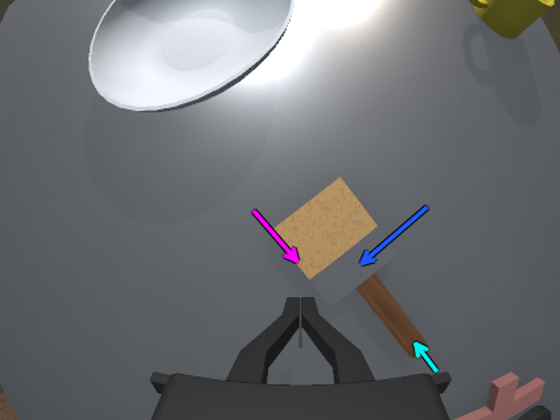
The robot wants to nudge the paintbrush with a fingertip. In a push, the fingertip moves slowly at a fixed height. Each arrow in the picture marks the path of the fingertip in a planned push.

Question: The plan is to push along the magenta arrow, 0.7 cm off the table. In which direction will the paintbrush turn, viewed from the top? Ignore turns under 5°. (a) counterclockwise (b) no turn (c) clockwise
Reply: a
